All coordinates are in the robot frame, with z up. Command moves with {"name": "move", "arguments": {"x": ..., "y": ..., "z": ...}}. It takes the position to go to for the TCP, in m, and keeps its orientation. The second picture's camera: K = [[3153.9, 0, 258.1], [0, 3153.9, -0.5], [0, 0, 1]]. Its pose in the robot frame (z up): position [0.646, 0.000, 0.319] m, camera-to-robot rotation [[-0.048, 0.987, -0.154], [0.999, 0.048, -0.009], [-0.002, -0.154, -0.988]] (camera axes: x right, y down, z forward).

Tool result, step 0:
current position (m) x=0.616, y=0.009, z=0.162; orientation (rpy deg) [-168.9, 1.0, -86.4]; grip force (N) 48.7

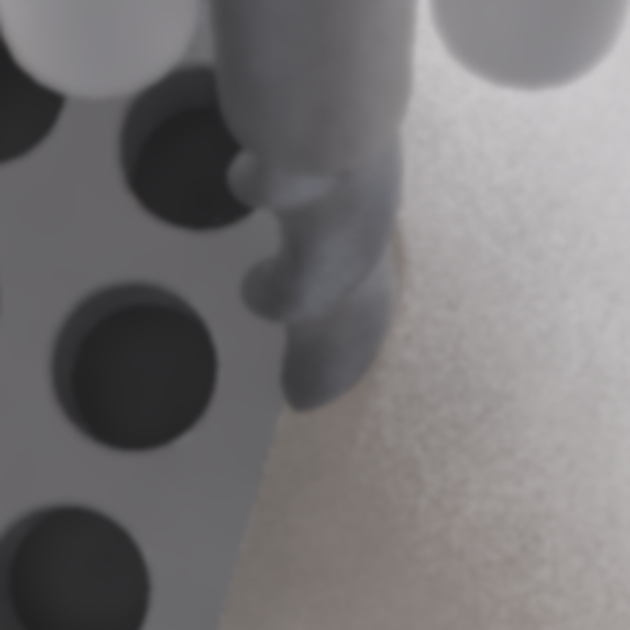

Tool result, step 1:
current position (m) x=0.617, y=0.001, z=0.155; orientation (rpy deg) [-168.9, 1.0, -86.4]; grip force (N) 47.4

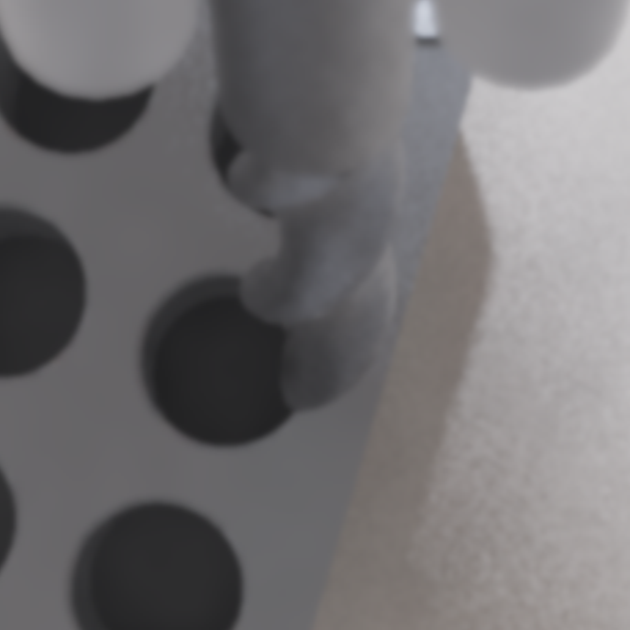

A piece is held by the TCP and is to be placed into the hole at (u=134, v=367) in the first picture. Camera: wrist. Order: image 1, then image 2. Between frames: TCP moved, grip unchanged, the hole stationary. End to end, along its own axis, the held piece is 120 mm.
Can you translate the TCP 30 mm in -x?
{"name": "move", "arguments": {"x": 0.587, "y": 0.001, "z": 0.155}}
